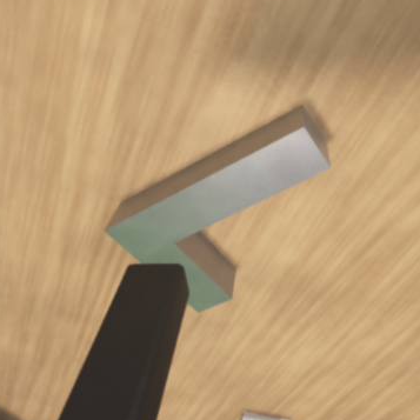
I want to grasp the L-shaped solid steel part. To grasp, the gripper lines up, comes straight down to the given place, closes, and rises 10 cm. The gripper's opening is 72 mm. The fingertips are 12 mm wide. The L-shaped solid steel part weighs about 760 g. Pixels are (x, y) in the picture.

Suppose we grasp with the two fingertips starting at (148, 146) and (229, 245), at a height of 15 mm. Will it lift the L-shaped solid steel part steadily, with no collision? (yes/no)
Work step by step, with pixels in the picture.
Way in: clear.
The fingers overlap it by 7 mm from their tips.
Width at the pads: 25 mm
Once gripped, the pads press on it head-on.
Weight: about 760 g
Center of mass: (206, 213), 13 mm horizontally from the middle of where it's gripped
The pads can hold that.
Answer: yes
